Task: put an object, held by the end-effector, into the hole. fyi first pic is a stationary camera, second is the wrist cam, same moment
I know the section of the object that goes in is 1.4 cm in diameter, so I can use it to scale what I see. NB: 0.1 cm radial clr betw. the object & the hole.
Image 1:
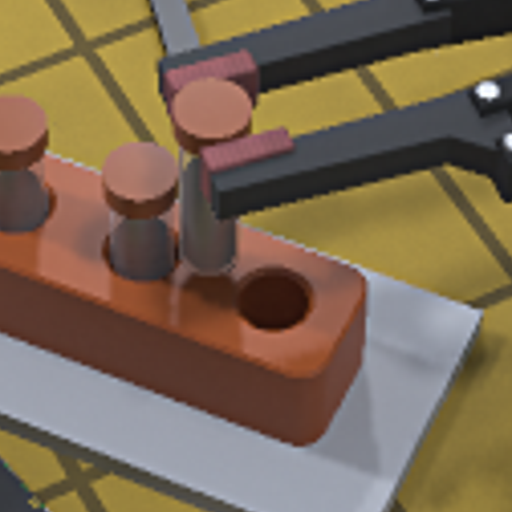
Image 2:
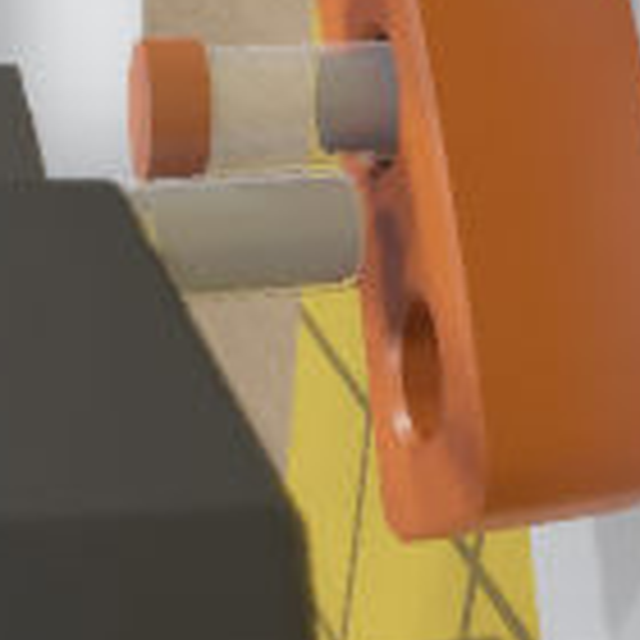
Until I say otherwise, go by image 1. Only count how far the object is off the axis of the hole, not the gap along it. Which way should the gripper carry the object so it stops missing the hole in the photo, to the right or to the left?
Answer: It should carry it to the right.
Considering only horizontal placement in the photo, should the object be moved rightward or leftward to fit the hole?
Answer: It should be moved rightward.
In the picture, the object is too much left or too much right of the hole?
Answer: Too much left
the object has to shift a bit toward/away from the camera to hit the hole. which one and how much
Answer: toward, 8.4 mm
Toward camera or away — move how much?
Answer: 8.4 mm toward the camera.
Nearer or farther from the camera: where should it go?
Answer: nearer
